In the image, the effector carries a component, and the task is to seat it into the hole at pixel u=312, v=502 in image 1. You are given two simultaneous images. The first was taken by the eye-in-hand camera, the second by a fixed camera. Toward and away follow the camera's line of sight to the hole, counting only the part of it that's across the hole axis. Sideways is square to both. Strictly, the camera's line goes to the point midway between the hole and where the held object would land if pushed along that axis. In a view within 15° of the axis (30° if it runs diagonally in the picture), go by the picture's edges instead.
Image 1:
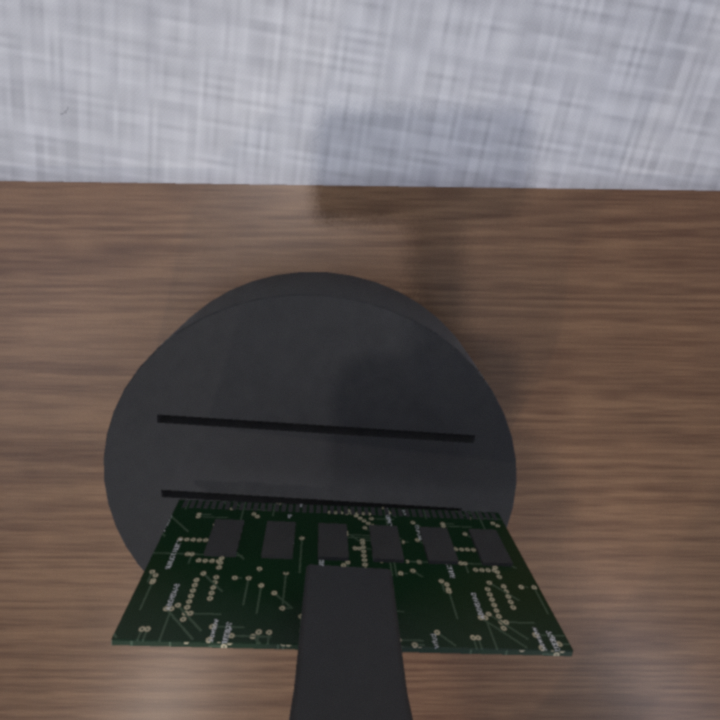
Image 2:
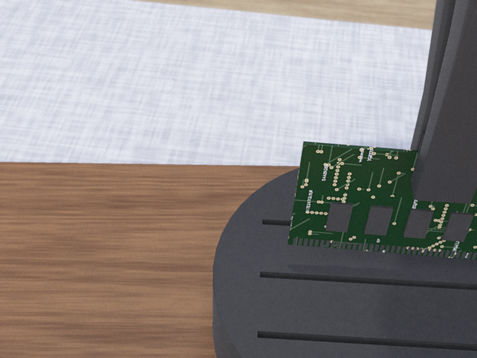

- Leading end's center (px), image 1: [341, 508]
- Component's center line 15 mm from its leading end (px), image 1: [343, 541]
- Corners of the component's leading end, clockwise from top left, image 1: [187, 499], [490, 511], [489, 516], [187, 504]
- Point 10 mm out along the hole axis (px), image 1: [310, 523]
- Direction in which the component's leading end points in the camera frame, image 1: [-0.04, -0.28, 0.96]
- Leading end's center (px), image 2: [415, 253]
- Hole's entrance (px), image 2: [388, 281]
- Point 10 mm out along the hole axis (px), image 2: [392, 265]
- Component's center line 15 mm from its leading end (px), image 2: [424, 225]
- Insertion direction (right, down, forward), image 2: [-0.03, 0.71, 0.71]
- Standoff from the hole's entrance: 10 mm
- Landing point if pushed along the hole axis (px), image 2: [410, 270]
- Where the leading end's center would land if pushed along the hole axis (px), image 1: [341, 488]

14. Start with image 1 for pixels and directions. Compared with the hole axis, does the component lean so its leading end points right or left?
Left

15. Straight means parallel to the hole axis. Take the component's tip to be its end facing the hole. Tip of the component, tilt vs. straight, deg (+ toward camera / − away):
-2.9°

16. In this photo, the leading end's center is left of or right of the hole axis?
Right

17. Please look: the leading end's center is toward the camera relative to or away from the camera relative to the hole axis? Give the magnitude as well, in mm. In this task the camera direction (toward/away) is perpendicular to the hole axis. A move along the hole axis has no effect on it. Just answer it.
6 mm toward

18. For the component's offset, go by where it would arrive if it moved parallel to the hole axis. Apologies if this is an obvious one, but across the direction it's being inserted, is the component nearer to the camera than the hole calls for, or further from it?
nearer
